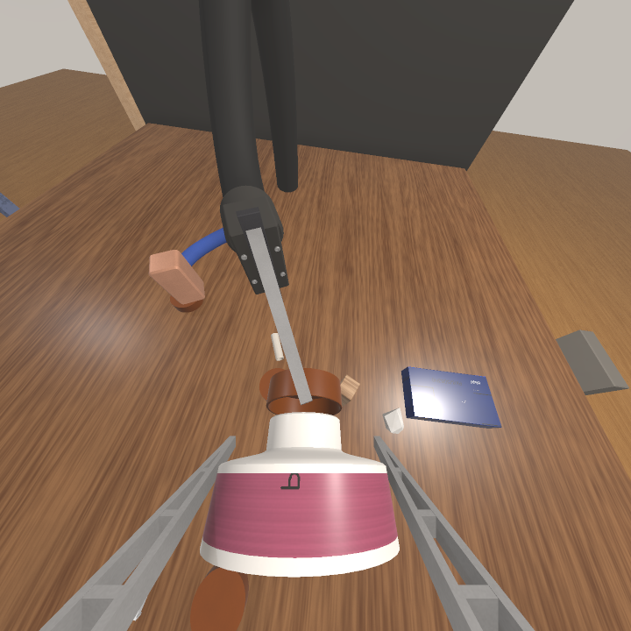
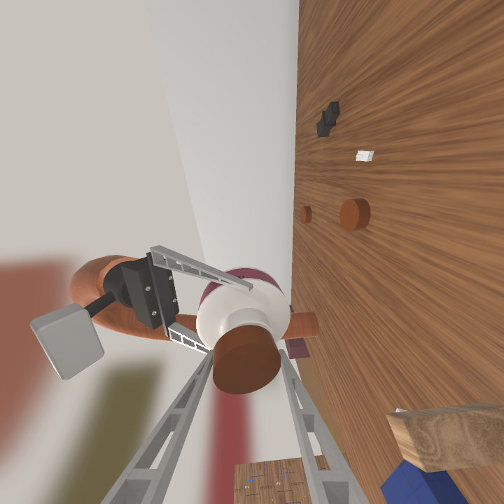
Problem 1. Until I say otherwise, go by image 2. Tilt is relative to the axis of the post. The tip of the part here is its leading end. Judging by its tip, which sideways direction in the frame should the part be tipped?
Right
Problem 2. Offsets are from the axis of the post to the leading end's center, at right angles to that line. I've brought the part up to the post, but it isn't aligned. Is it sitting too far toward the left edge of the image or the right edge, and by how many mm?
The left edge, 4.1 mm
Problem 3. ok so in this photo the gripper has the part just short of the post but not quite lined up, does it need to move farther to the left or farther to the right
farther to the right
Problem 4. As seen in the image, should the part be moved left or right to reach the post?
Right
